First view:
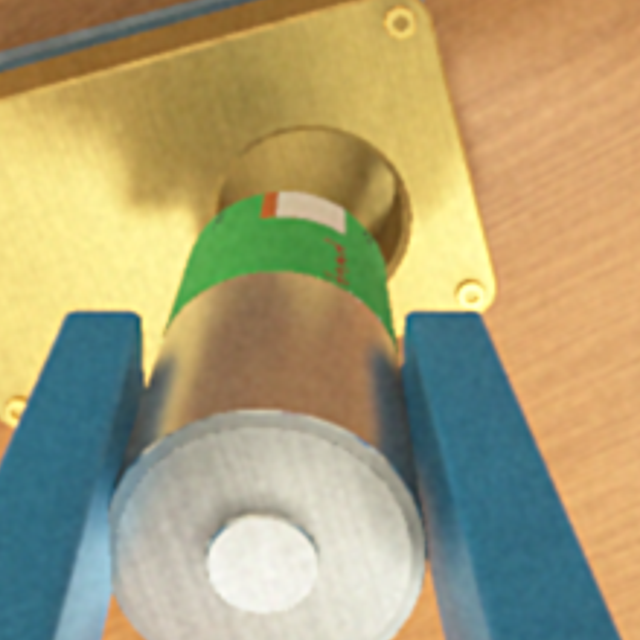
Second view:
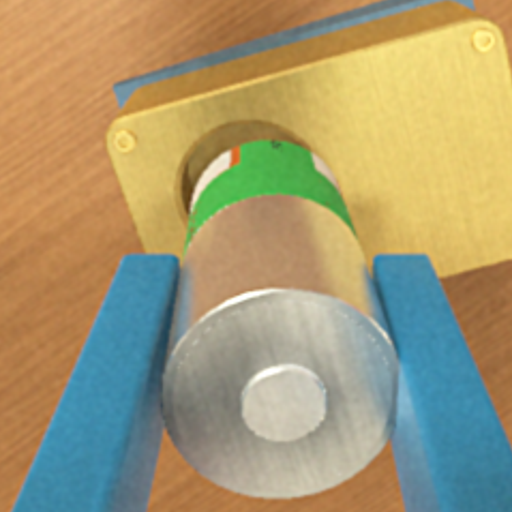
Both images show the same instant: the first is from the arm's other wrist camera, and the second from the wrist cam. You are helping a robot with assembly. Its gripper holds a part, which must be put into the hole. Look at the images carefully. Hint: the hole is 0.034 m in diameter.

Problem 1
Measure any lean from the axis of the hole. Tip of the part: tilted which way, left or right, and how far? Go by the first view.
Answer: 2° to the right

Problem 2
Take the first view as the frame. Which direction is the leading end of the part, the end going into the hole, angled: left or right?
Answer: right

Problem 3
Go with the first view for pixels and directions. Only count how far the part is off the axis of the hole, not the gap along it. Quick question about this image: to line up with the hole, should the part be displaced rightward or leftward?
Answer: It should be displaced rightward.

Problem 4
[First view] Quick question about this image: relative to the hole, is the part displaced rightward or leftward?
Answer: It's displaced leftward.

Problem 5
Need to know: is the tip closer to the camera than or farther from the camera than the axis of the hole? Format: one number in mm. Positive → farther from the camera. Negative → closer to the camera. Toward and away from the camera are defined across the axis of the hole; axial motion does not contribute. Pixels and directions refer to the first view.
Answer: 3.1

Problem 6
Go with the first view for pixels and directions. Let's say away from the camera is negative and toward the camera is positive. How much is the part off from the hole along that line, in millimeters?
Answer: -3.1 mm
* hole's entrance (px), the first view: (309, 223)
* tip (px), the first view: (285, 287)
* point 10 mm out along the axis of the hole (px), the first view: (310, 246)
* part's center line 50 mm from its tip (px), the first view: (269, 486)
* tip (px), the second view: (268, 211)
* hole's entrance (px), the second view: (250, 192)
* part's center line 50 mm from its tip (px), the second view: (279, 350)
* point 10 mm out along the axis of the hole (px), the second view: (249, 209)
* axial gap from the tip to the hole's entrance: 18.8 mm
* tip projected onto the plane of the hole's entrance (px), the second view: (267, 179)
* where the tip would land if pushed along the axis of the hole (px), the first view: (285, 240)
